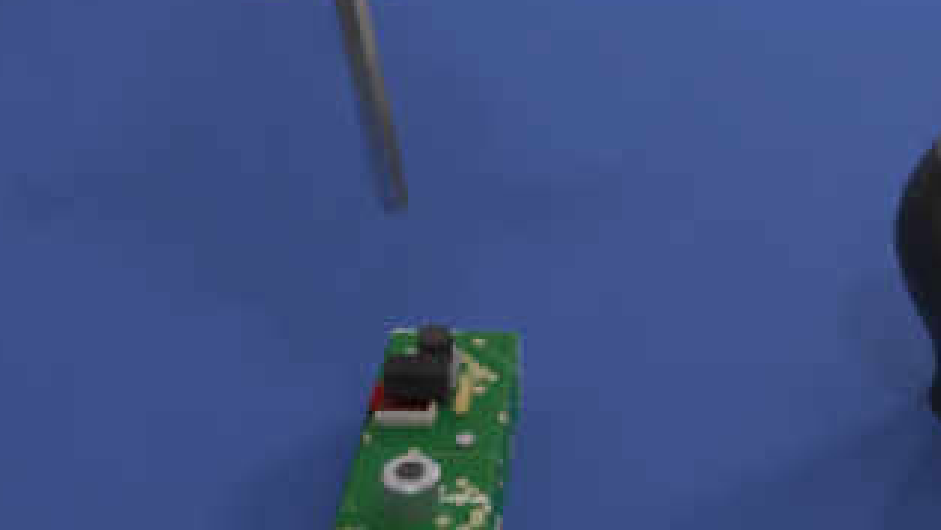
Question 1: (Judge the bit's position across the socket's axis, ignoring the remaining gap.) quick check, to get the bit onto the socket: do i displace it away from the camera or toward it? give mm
away from the camera, 1.3 mm

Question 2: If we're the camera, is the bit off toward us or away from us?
toward us

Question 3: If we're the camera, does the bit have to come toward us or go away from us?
away from us

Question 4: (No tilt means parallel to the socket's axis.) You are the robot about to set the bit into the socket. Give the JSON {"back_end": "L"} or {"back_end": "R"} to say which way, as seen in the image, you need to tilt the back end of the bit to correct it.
{"back_end": "R"}

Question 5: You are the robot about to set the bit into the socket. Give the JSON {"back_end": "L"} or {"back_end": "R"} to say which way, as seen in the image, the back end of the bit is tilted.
{"back_end": "L"}
